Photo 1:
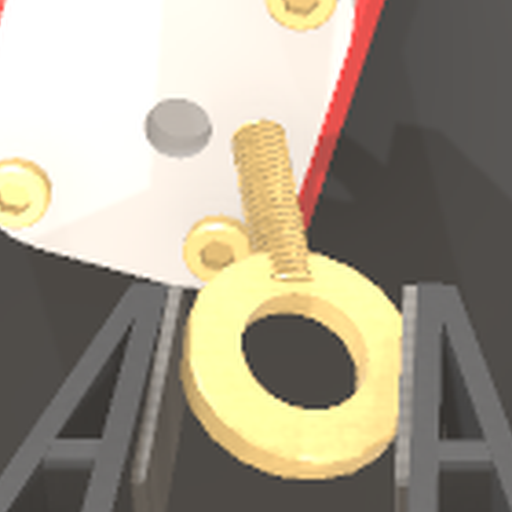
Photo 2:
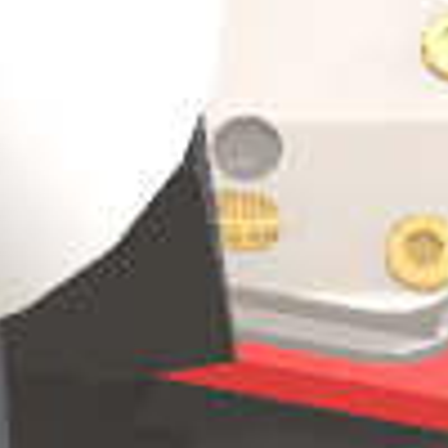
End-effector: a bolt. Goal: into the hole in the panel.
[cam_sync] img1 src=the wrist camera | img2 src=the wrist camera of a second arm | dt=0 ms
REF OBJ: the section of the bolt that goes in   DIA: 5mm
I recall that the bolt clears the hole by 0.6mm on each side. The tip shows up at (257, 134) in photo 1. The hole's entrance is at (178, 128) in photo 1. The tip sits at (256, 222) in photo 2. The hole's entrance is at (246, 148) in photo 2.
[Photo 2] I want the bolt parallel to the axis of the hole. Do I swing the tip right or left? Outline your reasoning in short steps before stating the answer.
Tip at (256, 222)
10 mm back along its center line: (202, 218)
If it were straight, that would be at (252, 180)
The difference has a component of 53.4 px left
At about 12.15 px/mm, that's 53.4 / 12.15 = 4.4 mm
Its tail end leans asin(4.4 / 10) = 26° that way, so its tip points right
Answer: Left
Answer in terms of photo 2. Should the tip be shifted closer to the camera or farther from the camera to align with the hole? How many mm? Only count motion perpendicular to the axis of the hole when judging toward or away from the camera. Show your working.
Photo 2: tip at (256, 222), hole at (246, 148)
Photo 1: tip at (257, 134), hole at (178, 128)
Let g be the gap along the axis, d the offset away from photo 2's camera, and s the offset to the right in photo 2
s ≈ 0.2 mm
In photo 2 it looks -6.4 mm out along the axis: 0.37 g + 0.93 d = -6.4
In photo 1 it looks -1.2 mm out along the axis: 0.48 g + 0.23 d - 0.84 s = -1.2
Solving: g = 1.4 mm, d = -7.4 mm
Answer: Farther, 7.4 mm
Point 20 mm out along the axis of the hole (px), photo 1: (145, 244)
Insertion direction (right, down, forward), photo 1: [0.00, -0.33, 0.94]
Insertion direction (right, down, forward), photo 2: [0.07, 0.49, 0.87]
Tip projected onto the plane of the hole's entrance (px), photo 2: (257, 227)
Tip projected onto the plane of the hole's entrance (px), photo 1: (258, 128)
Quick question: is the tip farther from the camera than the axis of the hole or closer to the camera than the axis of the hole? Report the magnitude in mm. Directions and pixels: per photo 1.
Closer, 1.9 mm
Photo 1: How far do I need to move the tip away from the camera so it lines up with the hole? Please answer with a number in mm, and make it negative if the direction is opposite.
1.9
